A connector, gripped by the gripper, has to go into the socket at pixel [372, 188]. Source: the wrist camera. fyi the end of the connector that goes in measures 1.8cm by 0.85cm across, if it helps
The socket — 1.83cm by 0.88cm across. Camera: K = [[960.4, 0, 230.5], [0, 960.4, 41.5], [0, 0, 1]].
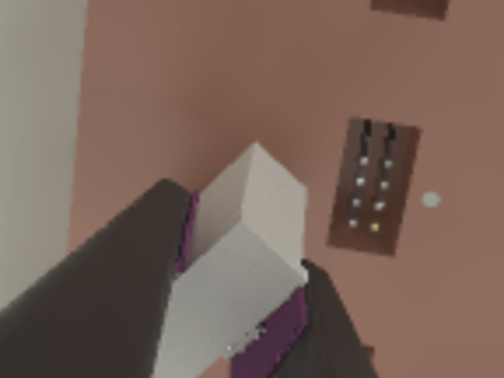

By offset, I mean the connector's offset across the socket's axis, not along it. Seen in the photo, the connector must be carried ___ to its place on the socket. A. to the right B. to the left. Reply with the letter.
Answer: A
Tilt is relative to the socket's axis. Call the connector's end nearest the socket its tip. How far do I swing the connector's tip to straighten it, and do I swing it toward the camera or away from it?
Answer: 3°, toward the camera
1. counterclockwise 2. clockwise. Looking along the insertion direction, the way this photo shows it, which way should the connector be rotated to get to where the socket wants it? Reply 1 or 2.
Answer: 1
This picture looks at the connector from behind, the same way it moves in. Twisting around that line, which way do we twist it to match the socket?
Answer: Counterclockwise.
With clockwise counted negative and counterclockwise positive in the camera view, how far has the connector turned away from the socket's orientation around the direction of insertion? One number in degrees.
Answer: -36°
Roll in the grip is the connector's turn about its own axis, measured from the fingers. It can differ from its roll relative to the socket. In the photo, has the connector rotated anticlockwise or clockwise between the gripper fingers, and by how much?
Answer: It has rotated 13° clockwise between the fingers.
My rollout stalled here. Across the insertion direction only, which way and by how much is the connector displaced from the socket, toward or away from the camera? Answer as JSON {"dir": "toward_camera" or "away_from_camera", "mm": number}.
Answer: {"dir": "away_from_camera", "mm": 2.1}
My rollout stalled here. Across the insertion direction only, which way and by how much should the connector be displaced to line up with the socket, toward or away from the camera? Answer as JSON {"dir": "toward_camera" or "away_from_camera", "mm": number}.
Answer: {"dir": "toward_camera", "mm": 2.1}
